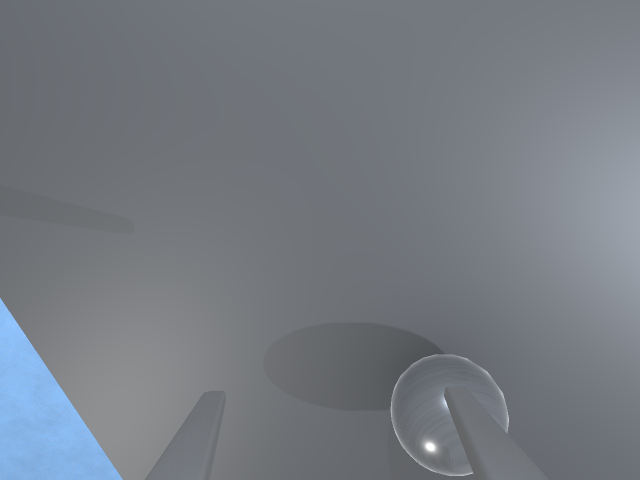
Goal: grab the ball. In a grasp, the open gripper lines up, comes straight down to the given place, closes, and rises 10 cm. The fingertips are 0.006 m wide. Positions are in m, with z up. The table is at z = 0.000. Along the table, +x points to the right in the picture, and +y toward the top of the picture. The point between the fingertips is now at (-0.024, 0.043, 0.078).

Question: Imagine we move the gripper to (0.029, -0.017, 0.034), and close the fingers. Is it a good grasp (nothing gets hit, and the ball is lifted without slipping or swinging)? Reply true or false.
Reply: true

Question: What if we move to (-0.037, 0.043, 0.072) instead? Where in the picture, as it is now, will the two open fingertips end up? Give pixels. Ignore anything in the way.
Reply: (191, 384) and (402, 380)

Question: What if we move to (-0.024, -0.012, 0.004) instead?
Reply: (256, 375) and (392, 373)

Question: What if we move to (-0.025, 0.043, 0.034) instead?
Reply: (240, 320) and (411, 317)
